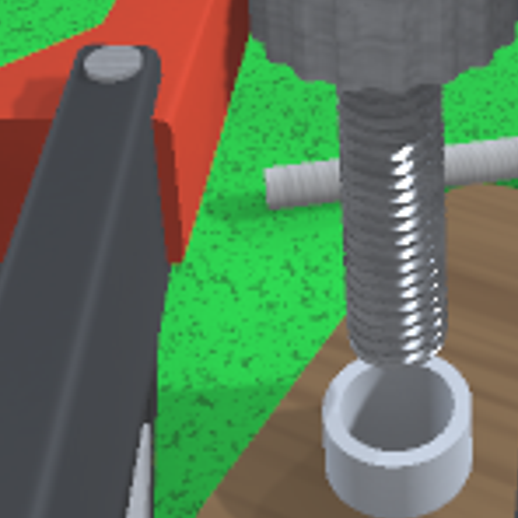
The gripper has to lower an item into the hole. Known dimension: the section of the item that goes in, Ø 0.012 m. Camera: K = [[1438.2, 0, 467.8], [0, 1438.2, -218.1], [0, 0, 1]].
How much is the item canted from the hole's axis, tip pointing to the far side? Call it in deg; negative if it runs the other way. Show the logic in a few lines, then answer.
If it were straight, the item would be seen about 46° from end-on
It's seen about 46° from end-on
Its top leans 46 - 46 = 0°
So: 0

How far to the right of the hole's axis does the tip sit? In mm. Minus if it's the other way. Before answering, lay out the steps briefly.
Tip at [397, 334], hole at [397, 405]
Gap along the axis ≈ 8.1 mm
Pushed straight in, it lands at [399, 386]
Its miss has a component of 2.5 px right
Scale that way ≈ 8.41 px/mm
Offset = 2.5 / 8.41 = 0.3 mm
So: 0.3

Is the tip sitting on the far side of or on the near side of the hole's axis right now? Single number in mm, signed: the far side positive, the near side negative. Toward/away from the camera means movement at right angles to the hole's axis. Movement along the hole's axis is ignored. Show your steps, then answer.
Tip at [397, 334], hole at [397, 405]
Gap along the axis ≈ 8.1 mm
Pushed straight in, it lands at [399, 386]
Its miss has a component of 18.1 px to the far side
Scale that way ≈ 6.56 px/mm
Offset = 18.1 / 6.56 = 2.8 mm
So: 2.8

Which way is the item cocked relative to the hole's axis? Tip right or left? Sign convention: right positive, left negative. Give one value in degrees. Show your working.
Tip at [397, 334]
30 mm back along its center line: [390, 124]
If it were straight, that would be at [391, 124]
The difference has a component of 0.8 px left
At about 9.13 px/mm, that's 0.8 / 9.13 = 0.1 mm
Its top leans asin(0.1 / 30) = 0° that way
So: 0
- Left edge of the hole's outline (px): [339, 408]
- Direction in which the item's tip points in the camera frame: [0.01, 0.92, 0.39]
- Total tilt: 0°
